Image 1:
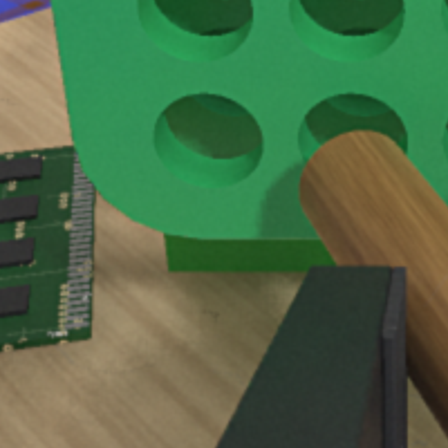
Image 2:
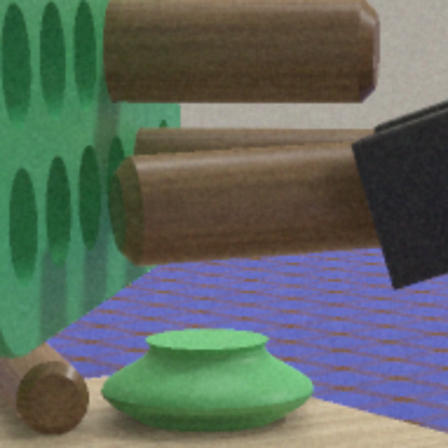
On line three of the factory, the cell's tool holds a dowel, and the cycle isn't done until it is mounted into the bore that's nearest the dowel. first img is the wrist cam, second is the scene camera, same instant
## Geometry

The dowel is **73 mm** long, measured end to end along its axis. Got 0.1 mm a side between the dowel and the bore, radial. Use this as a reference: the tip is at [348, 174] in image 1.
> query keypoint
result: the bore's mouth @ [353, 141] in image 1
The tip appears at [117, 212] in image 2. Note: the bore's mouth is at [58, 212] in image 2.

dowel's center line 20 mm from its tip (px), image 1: [408, 257]
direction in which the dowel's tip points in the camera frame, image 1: [-0.41, -0.38, 0.83]
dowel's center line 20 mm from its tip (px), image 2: [263, 202]
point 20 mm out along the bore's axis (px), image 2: [207, 213]
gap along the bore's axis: 8 mm
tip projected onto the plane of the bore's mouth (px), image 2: [58, 212]
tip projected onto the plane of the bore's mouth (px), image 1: [353, 141]

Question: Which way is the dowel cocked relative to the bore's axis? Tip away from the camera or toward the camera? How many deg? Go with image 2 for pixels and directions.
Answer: toward, 23.8°

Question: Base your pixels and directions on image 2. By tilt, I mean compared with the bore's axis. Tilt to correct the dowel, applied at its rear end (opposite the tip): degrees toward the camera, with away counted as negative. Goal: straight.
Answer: 23.8°

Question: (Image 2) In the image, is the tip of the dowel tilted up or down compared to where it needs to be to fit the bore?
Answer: down

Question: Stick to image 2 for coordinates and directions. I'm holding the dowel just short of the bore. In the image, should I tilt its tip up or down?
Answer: Up
